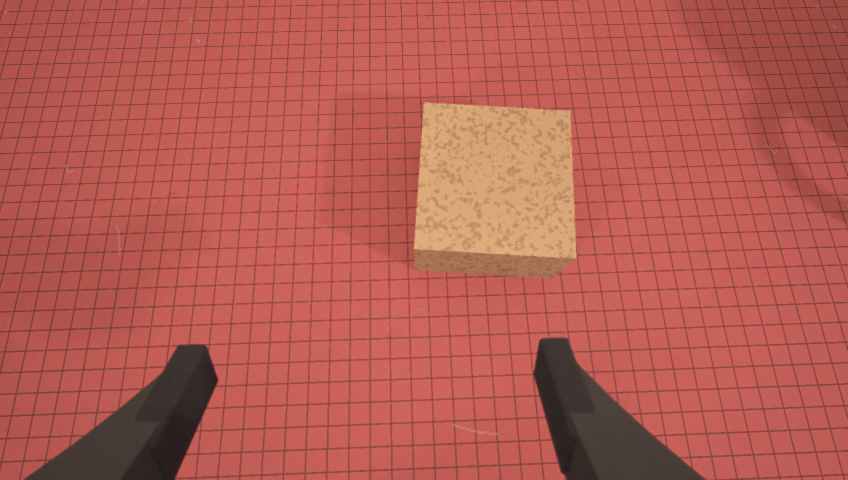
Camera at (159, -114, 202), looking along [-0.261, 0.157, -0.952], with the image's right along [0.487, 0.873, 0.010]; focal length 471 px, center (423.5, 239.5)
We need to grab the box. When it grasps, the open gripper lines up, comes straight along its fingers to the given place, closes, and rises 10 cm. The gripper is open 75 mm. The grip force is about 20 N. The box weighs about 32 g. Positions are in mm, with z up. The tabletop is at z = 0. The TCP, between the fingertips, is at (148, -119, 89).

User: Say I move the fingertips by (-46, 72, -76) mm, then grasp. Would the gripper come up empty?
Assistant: No.
